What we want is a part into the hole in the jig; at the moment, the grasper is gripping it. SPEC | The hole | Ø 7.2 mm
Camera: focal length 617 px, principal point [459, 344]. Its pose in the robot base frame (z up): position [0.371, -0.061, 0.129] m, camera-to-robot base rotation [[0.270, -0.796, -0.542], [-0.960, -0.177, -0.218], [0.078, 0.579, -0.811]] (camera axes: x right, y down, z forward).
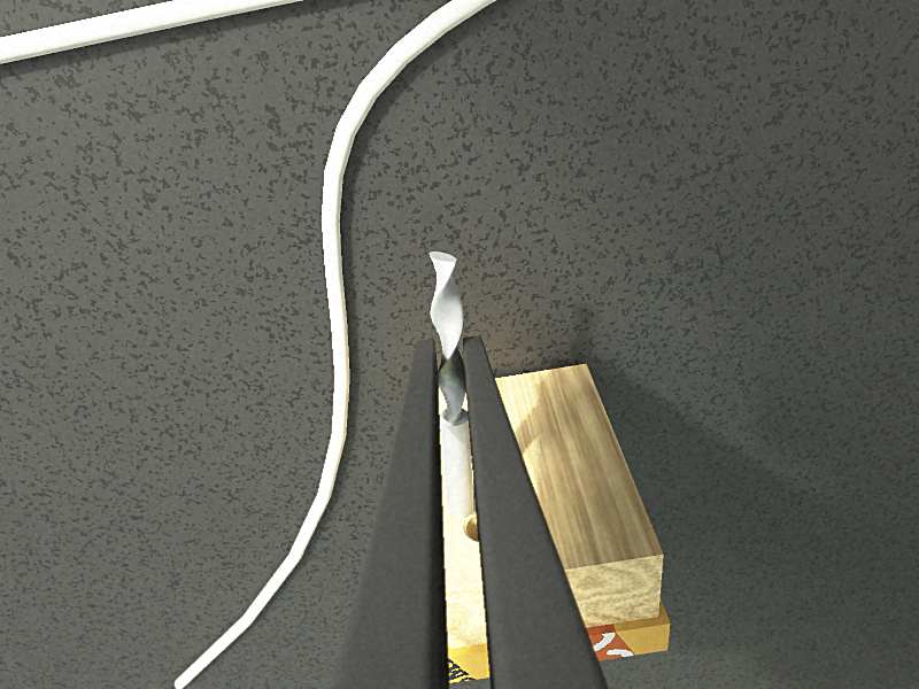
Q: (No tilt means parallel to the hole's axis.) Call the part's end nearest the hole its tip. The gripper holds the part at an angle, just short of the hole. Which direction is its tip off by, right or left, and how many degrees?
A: Left, 6 degrees
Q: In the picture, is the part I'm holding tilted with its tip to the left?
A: Yes
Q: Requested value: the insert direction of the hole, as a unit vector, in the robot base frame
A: [-0.91, -0.41, 0.00]
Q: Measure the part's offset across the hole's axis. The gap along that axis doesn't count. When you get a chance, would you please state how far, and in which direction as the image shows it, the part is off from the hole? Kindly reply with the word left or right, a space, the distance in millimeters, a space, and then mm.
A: left 3.9 mm
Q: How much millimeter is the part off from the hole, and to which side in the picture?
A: 3.9 mm to the left
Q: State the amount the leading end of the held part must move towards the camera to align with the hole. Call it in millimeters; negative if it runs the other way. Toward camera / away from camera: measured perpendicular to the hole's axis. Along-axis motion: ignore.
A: 3.2
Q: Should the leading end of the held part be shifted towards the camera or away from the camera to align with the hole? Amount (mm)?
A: 3.2 mm towards
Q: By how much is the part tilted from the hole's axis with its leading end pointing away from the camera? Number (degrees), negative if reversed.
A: -1
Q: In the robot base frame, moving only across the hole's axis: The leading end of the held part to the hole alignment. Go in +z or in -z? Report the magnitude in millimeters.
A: 2.9 mm +z
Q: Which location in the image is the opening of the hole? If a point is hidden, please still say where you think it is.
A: [483, 525]
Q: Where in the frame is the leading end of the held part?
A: [460, 509]
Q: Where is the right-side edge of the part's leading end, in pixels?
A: [471, 508]
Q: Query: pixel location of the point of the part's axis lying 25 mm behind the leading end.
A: [454, 418]
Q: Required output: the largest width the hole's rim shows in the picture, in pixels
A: 35
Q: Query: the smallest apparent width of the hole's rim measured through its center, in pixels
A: 29
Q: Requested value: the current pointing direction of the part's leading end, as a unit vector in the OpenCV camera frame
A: [0.05, 0.83, 0.56]
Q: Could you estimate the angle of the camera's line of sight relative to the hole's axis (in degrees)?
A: 38
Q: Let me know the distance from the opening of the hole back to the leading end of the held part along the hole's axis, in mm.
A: 2.3
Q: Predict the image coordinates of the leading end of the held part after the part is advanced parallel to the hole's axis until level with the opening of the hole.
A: [462, 516]
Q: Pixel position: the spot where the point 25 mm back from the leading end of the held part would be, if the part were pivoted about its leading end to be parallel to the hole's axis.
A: [441, 422]
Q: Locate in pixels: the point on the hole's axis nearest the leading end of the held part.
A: [481, 518]
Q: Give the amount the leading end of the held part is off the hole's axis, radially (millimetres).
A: 5.0
